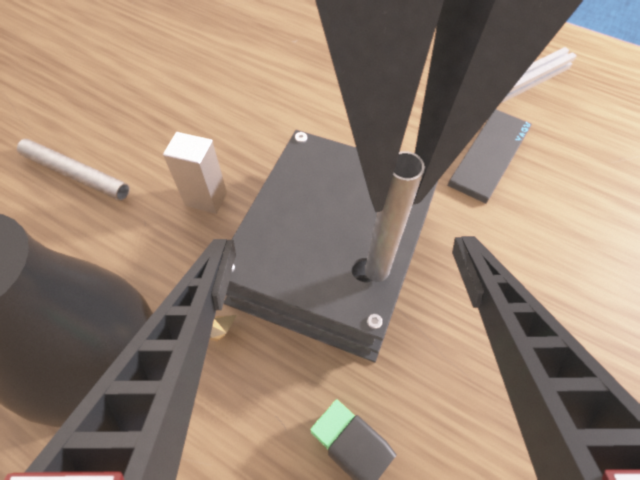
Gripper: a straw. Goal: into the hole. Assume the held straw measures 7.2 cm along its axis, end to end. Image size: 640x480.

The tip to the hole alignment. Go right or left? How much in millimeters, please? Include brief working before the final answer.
Tip at (377, 270), hole at (365, 269)
Gap along the axis ≈ 3.7 mm
Pushed straight in, it lands at (376, 274)
Its miss has a component of 11.7 px right
Scale that way ≈ 2.34 px/mm
Offset = 11.7 / 2.34 = 5.0 mm
So: 5.0 mm left

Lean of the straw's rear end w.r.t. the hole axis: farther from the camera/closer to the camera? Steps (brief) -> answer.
Tip at (377, 270)
50 mm back along its center line: (394, 207)
If it were straight, that would be at (391, 201)
The difference has a component of 5.4 px closer to the camera
At about 2.45 px/mm, that's 5.4 / 2.45 = 2.2 mm
Its rear end leans asin(2.2 / 50) = 3° that way, so its tip points farther from the camera
So: closer

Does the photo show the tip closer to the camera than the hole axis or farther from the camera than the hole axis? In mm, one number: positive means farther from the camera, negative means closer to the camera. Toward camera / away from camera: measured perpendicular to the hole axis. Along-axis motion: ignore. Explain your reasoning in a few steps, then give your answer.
Tip at (377, 270), hole at (365, 269)
Gap along the axis ≈ 3.7 mm
Pushed straight in, it lands at (376, 274)
Its miss has a component of 2.5 px closer to the camera
Scale that way ≈ 2.06 px/mm
Offset = 2.5 / 2.06 = 1.2 mm
So: -1.2
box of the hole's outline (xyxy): [351, 257, 378, 282]
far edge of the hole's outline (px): (367, 258)
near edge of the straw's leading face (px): (375, 281)
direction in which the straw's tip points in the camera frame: [-0.01, 0.47, 0.88]
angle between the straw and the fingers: 3 degrees
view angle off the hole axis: 28 degrees
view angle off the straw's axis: 26 degrees
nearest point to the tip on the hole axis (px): (365, 265)
